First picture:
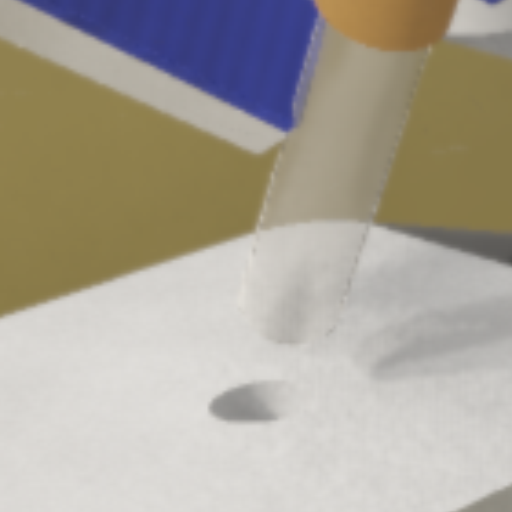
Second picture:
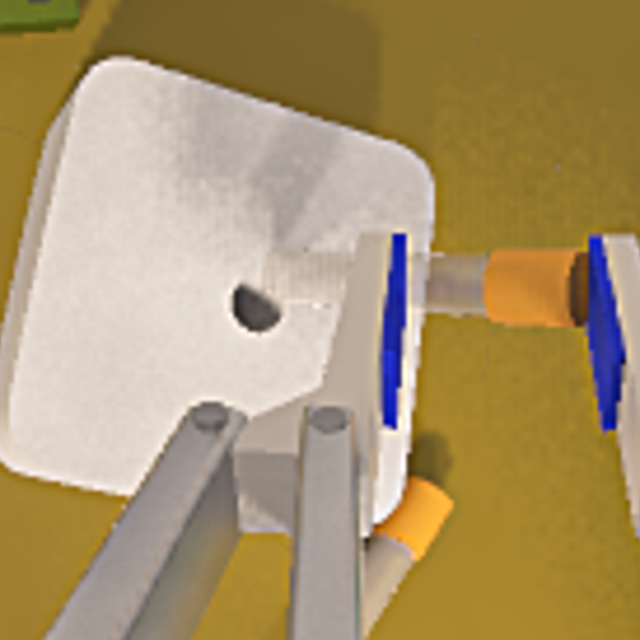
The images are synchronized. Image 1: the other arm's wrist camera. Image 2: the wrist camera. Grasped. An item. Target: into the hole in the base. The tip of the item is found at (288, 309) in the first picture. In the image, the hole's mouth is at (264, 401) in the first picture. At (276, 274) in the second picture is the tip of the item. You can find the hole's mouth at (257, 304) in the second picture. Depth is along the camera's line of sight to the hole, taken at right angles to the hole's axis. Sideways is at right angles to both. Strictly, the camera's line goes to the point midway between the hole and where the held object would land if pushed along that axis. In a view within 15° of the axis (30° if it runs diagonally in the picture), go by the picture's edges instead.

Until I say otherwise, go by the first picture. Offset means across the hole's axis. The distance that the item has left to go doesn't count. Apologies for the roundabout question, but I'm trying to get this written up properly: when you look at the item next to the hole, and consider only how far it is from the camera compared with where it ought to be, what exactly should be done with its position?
Move it closer to the camera
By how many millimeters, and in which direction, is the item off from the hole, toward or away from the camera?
3 mm away from the camera
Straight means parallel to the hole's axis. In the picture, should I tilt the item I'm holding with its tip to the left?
No
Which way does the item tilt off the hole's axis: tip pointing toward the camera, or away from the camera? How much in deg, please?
away, 31.2 degrees
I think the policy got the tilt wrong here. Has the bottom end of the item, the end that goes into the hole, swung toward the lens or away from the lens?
away
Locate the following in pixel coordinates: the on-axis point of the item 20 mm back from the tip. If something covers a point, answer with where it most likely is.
(327, 182)
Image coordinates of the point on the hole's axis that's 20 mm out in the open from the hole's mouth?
(238, 218)
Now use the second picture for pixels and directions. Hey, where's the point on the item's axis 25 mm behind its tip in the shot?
(394, 281)
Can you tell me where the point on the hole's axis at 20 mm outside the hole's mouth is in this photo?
(298, 286)
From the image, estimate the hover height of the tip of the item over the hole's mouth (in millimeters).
9 mm
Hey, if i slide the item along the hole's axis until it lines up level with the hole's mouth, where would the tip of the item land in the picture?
(259, 282)
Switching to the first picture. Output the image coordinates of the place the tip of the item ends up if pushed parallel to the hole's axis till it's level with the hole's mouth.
(298, 386)
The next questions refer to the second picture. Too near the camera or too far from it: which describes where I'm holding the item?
Too far from it.
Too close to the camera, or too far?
Too far.
